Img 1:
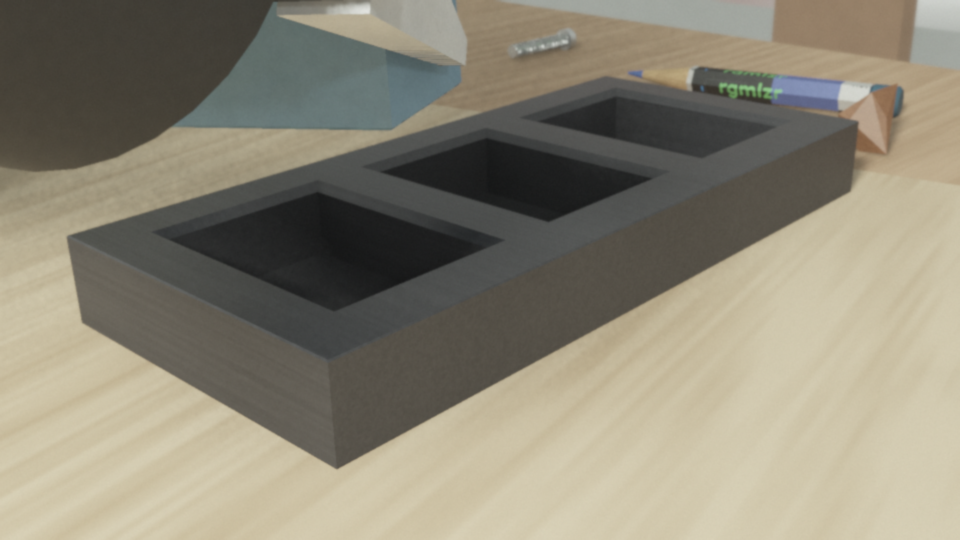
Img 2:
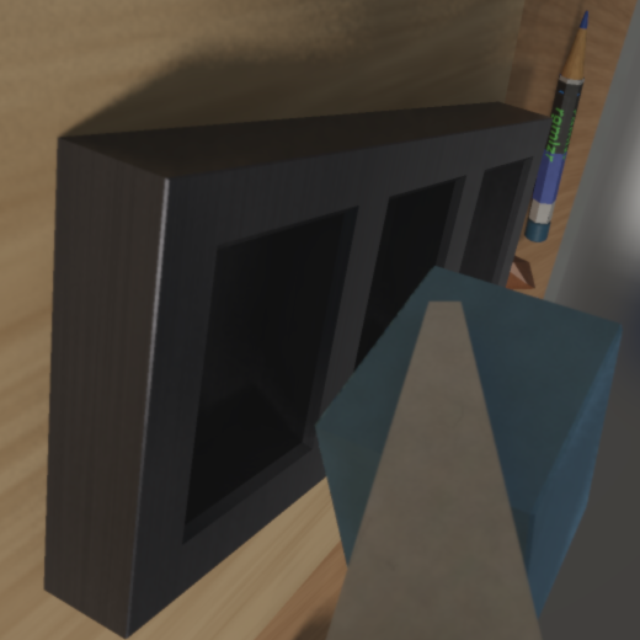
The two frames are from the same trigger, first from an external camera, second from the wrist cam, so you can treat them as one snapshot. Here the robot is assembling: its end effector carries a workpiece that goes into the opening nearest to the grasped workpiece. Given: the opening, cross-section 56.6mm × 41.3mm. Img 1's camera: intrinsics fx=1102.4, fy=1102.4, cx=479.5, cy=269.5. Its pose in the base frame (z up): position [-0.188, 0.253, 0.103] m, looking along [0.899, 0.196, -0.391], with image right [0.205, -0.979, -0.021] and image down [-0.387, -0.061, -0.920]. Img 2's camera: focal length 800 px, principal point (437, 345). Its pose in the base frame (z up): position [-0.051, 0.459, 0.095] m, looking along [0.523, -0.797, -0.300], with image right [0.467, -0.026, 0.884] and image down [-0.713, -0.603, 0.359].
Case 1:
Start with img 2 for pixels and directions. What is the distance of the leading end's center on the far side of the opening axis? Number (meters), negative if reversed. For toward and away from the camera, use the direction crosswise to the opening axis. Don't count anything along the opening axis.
-0.003
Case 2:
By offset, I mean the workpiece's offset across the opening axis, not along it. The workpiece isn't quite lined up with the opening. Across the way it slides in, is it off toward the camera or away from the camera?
toward
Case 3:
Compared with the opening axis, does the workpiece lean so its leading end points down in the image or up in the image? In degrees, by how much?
Down, 3°
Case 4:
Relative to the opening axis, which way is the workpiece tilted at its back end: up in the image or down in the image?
Up
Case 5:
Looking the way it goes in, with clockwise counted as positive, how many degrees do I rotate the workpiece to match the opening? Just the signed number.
+26
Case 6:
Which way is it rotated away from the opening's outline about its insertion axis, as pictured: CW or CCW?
CCW
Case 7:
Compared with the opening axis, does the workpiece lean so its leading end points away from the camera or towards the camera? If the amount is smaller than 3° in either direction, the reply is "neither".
neither
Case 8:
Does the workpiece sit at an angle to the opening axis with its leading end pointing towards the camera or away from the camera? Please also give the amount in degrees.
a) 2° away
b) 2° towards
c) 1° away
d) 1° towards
a
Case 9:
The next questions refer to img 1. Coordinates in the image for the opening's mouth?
(324, 236)
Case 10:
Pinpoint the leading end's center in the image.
(299, 105)
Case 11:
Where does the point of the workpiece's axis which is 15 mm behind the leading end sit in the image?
(290, 27)
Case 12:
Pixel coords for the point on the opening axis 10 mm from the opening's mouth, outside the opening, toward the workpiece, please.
(321, 190)
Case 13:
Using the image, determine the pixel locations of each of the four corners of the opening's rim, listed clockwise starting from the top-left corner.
(164, 231), (316, 183), (492, 240), (335, 305)
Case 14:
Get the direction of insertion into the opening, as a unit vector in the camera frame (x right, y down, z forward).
[0.02, 0.92, 0.39]
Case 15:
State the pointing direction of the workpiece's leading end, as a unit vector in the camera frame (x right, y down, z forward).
[0.06, 0.93, 0.36]
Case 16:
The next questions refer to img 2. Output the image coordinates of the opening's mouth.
(274, 367)
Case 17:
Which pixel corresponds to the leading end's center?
(389, 438)
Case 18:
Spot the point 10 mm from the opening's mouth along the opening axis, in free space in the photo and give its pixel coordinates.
(316, 386)
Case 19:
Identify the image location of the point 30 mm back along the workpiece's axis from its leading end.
(542, 499)
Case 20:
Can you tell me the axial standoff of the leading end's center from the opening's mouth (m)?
0.029 m
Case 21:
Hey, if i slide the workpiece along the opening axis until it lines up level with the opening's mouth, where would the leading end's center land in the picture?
(260, 380)
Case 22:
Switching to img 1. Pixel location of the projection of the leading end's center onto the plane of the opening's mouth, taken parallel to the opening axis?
(311, 243)
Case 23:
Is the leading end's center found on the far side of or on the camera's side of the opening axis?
Camera's side
